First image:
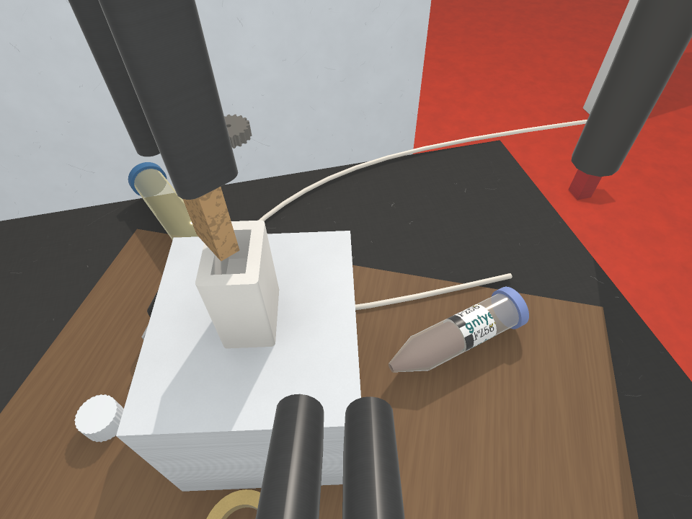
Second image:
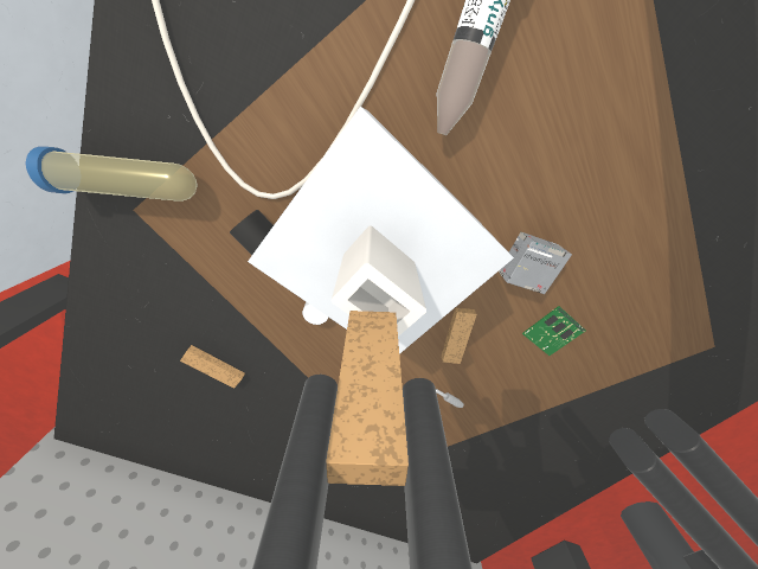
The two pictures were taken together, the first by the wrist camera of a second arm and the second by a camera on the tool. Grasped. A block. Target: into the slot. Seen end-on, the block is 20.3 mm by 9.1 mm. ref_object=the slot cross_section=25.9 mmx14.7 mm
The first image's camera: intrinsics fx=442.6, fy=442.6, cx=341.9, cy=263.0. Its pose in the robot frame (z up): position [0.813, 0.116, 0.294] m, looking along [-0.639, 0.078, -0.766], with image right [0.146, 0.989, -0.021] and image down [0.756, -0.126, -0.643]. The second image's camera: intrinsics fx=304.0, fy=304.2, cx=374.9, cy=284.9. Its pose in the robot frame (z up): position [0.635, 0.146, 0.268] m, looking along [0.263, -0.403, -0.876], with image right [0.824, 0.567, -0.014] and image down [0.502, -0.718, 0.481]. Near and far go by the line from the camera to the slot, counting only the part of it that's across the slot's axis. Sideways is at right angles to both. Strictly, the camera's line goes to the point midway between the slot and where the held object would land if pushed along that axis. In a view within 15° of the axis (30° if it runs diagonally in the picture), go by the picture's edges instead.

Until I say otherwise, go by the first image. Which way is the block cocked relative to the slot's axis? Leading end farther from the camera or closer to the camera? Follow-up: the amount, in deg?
0 degrees
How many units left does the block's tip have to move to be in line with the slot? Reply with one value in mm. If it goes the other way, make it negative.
-4
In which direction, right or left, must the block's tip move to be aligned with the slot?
Right
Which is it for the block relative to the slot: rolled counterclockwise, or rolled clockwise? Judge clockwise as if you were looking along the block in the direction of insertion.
Counterclockwise
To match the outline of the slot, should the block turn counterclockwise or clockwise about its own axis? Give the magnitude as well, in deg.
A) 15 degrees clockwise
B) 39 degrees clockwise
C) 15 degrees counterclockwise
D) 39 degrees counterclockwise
B
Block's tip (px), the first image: x=218, y=242
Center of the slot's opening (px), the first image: x=231, y=251
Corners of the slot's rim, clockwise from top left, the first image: x=219, y=230, x=251, y=229, x=245, y=273, x=210, y=274
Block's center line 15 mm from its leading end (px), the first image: x=209, y=217
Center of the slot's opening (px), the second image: x=379, y=305
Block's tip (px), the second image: x=372, y=319
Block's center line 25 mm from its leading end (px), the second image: x=371, y=358
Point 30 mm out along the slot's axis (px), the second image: x=378, y=349
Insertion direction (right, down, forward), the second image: [0.01, -0.48, 0.88]
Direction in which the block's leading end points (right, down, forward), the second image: [0.01, -0.48, 0.88]
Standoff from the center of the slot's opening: 6 mm
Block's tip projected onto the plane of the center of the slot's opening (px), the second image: x=372, y=312
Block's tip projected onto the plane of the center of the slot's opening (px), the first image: x=221, y=251
